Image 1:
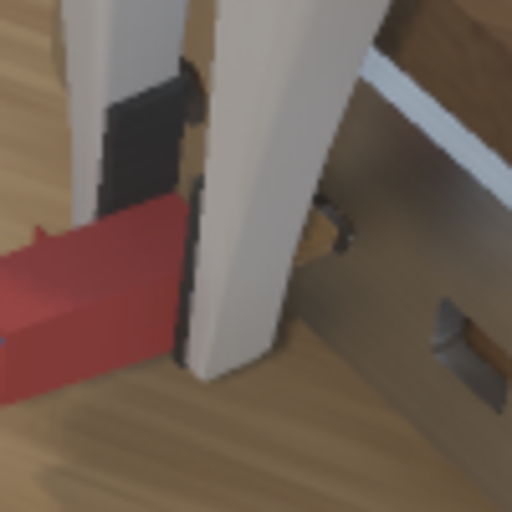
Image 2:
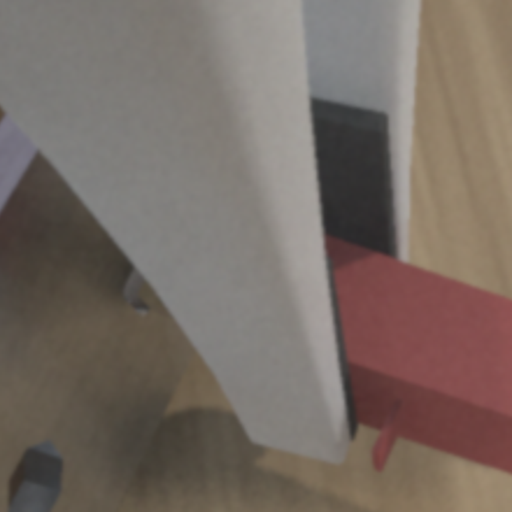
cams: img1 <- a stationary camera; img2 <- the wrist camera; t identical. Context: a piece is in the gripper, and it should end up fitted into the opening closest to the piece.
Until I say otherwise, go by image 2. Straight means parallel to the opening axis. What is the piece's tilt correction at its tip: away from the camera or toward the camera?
The tip needs 1.9° toward the camera.

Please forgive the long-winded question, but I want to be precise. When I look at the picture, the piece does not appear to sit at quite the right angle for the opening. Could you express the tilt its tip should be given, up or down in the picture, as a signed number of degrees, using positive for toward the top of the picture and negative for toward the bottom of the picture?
-2.6°
